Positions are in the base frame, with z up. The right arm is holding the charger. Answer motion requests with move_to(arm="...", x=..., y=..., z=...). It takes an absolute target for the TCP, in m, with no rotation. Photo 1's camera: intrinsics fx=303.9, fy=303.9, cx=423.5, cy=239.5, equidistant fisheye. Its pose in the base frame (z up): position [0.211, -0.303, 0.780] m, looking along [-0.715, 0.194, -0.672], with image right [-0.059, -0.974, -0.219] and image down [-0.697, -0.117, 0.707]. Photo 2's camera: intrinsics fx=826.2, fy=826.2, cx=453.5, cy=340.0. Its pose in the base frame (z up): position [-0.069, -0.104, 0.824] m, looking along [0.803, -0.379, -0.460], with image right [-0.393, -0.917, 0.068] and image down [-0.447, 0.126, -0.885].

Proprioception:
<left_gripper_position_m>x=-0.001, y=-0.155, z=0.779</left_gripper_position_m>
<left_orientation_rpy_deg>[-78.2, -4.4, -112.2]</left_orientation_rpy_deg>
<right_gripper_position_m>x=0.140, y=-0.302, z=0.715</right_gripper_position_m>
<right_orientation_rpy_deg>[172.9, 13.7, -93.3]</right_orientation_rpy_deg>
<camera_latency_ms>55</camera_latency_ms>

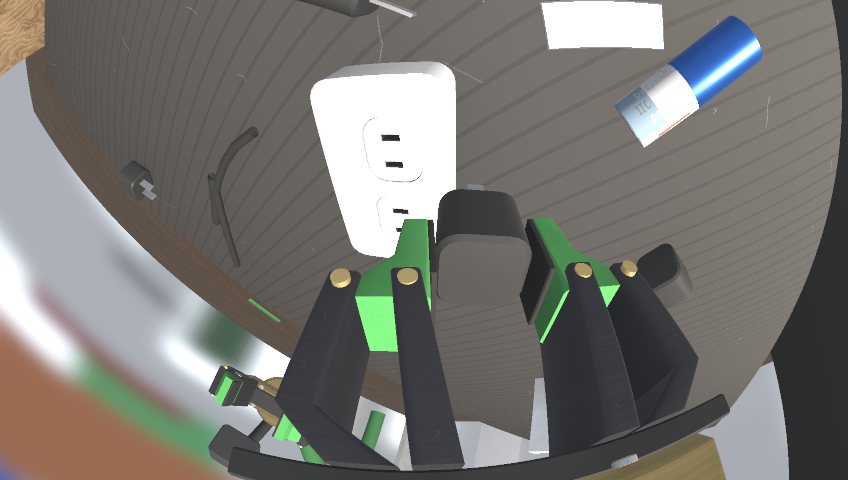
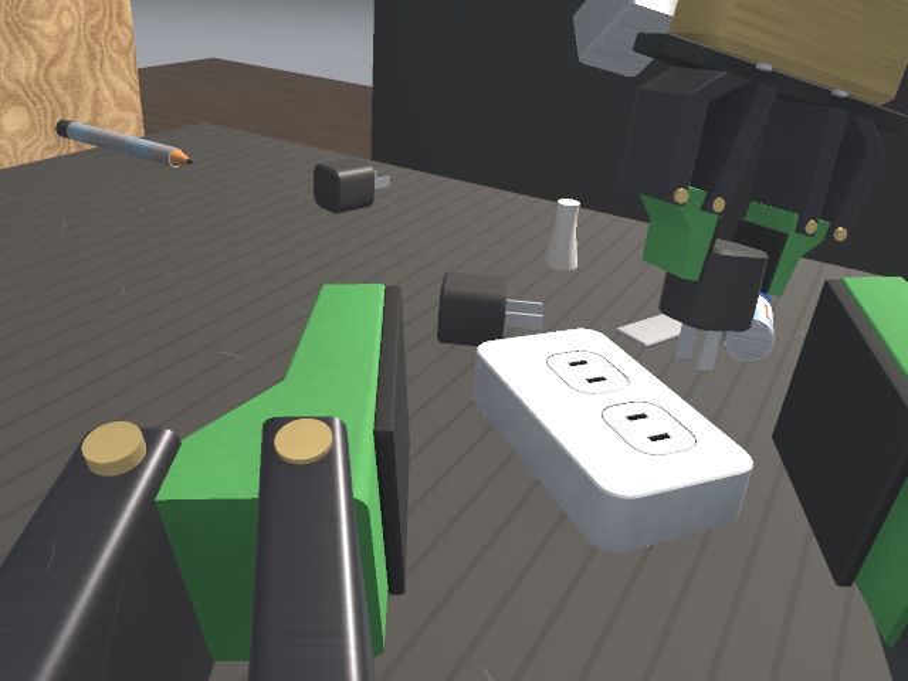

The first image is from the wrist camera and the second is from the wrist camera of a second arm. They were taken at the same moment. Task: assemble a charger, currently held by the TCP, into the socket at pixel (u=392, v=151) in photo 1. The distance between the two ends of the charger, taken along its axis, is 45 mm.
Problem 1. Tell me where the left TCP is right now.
x=-0.001, y=-0.155, z=0.779
